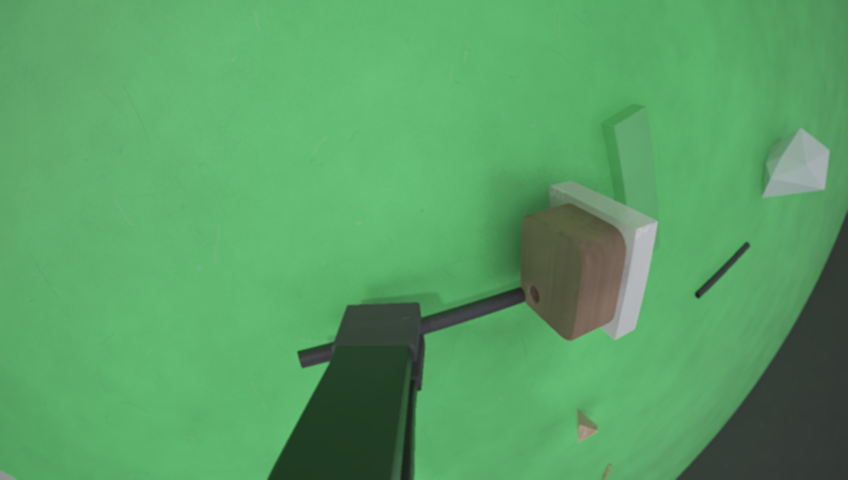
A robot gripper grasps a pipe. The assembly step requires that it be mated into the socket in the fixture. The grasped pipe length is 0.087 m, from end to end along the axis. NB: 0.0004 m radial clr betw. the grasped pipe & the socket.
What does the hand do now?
Move the pipe 1.5 mm down in the image and 3.2 mm away from the camera. Then guide it straight in.
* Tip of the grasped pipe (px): [521, 294]
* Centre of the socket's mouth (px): [533, 294]
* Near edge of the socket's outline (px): [537, 292]
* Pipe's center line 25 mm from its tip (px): [464, 313]
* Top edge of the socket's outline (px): [530, 285]
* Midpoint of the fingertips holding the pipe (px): [387, 326]
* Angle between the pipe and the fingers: 66 deg
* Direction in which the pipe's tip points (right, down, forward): [0.93, -0.22, 0.29]
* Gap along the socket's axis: 7.1 mm
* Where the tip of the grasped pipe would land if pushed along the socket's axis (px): [535, 289]
